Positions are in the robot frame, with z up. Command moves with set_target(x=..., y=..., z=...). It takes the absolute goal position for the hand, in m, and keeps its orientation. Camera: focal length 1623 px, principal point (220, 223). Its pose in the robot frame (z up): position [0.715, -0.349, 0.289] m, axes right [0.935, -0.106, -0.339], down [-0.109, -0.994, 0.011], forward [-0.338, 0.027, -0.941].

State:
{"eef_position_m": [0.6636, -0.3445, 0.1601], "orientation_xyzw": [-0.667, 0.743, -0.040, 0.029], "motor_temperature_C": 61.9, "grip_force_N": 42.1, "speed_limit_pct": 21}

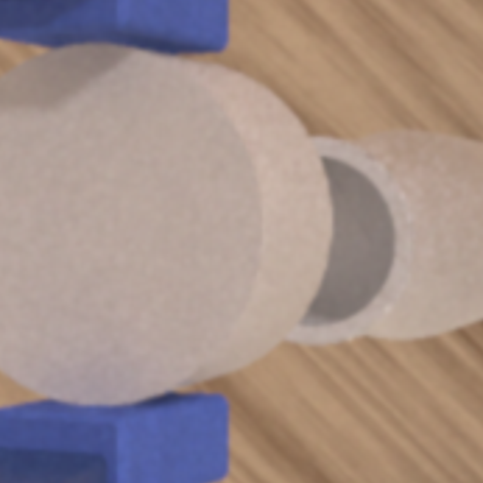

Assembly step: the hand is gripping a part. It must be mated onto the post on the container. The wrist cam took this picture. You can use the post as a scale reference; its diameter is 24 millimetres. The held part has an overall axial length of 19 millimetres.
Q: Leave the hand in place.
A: set_target(x=0.6636, y=-0.3445, z=0.1601)
